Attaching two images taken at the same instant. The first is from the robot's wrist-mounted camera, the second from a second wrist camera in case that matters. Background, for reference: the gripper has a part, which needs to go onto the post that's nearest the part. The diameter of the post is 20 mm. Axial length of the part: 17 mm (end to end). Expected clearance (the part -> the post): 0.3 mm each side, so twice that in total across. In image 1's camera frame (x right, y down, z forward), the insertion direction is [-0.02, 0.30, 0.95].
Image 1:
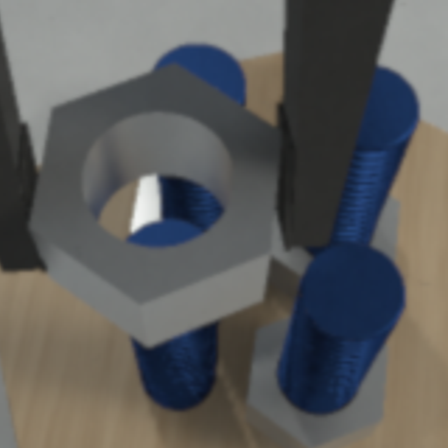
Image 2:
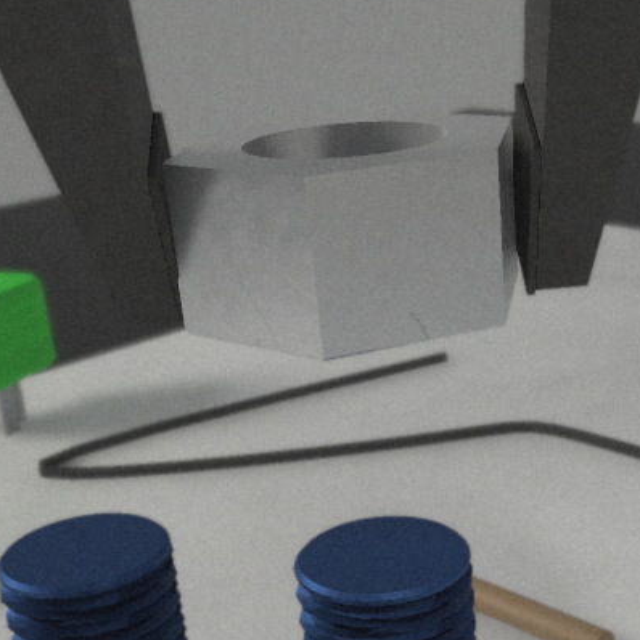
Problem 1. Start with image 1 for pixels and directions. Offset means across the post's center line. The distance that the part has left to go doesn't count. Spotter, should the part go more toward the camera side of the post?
No
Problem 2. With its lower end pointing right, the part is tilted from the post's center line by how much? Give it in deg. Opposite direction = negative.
-0.2
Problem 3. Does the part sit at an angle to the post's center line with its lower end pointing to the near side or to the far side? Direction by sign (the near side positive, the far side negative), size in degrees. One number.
0.2
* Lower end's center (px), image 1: [163, 234]
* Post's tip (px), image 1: [167, 264]
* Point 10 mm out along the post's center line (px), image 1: [165, 241]
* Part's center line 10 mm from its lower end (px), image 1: [160, 203]
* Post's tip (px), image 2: [381, 552]
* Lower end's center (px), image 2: [360, 302]
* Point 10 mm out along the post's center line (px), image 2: [374, 468]
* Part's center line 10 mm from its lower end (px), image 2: [351, 208]
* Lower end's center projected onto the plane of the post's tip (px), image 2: [380, 526]
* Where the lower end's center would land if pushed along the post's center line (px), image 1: [170, 297]
